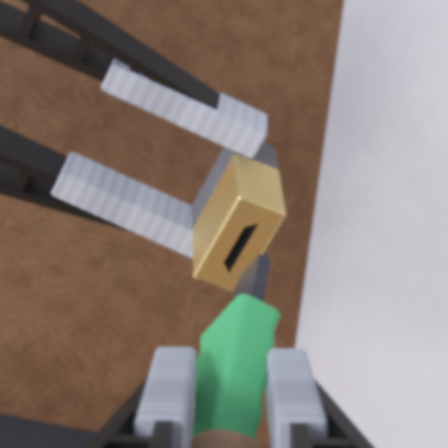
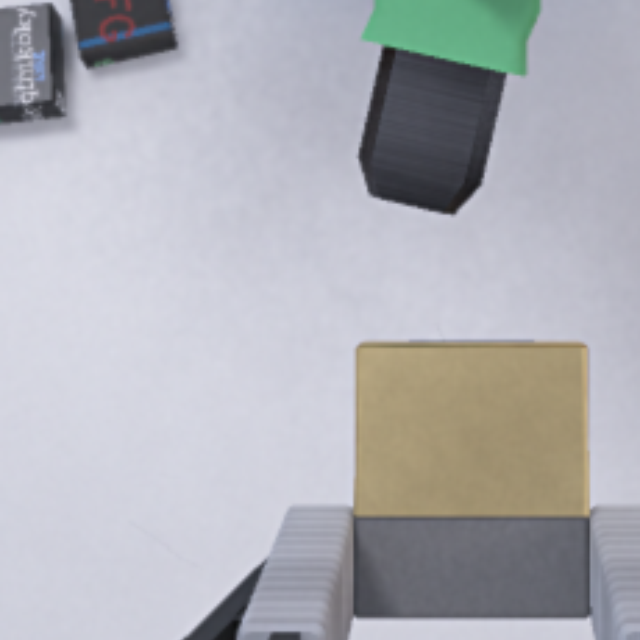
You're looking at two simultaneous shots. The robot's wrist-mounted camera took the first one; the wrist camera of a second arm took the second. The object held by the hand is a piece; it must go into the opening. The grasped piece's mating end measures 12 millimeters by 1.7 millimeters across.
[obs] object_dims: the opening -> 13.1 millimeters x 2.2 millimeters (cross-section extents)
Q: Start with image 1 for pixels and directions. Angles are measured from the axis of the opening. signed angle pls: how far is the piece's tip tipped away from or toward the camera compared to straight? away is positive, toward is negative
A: -7°

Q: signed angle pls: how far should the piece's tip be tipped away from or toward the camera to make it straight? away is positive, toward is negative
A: +7°

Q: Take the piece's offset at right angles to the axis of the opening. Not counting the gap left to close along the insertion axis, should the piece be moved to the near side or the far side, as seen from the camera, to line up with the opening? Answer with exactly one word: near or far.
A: far

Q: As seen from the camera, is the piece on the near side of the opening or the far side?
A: near

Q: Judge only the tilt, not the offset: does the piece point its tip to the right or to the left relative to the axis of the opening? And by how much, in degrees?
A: 13° right

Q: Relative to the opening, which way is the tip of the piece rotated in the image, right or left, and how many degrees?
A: Right, 13 degrees

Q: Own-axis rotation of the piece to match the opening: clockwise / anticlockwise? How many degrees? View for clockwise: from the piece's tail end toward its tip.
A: 4° anticlockwise

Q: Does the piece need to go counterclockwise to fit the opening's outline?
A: Yes

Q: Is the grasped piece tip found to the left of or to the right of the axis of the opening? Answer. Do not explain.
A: right
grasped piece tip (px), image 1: (252,265)
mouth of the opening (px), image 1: (238,246)
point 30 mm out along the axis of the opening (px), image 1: (248,359)
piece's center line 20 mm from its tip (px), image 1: (233,355)
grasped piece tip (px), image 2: (410,205)
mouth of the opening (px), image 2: (471,341)
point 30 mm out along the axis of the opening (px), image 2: (471,21)
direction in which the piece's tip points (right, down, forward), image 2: [-0.22, 0.98, 0.00]
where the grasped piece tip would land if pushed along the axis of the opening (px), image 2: (410,341)
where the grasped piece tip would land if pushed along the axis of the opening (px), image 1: (248,223)
